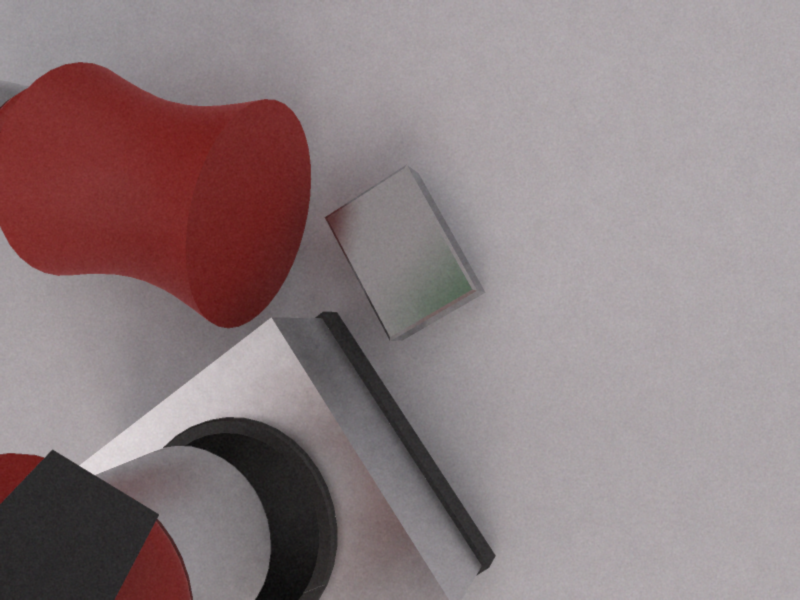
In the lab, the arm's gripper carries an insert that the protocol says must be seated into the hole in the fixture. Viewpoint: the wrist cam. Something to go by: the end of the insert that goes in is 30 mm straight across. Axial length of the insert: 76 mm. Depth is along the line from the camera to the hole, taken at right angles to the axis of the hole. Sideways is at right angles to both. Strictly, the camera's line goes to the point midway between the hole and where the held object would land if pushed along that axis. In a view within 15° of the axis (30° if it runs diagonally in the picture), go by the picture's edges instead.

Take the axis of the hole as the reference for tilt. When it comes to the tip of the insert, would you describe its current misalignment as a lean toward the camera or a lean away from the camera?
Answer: Toward
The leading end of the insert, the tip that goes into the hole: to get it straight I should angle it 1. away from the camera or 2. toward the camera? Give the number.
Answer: 1
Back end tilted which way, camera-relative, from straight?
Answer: Away from the camera.
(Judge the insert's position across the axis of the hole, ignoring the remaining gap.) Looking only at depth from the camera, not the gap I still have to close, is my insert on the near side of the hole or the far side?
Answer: It's on the far side.
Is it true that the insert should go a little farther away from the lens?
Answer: No
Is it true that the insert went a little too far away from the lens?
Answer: Yes
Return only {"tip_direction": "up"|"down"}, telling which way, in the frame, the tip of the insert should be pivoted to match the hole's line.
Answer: {"tip_direction": "down"}
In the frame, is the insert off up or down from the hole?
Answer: up
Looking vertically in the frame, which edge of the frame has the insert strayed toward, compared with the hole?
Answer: The top edge
